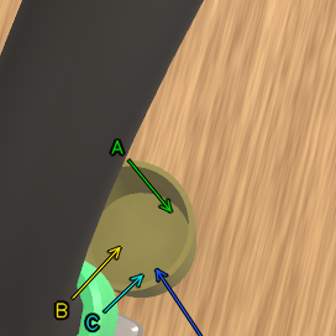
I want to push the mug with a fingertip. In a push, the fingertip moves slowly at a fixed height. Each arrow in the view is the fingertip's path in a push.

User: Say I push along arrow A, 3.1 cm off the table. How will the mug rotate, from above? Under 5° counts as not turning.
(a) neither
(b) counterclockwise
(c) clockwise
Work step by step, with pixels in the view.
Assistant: The push goes from (129, 160) to (170, 210).
In the view, it goes mostly down.
The center of mass is at (130, 228).
The push's line passes right of the center of mass.
Pushing down, right of the center of mass, turns it clockwise.
Answer: c
